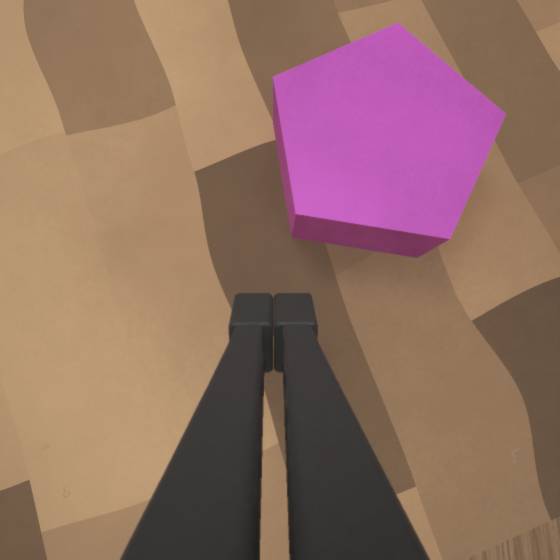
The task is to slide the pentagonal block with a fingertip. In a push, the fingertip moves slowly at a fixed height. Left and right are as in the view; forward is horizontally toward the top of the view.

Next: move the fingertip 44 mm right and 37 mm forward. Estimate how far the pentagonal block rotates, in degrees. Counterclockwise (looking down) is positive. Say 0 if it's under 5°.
22
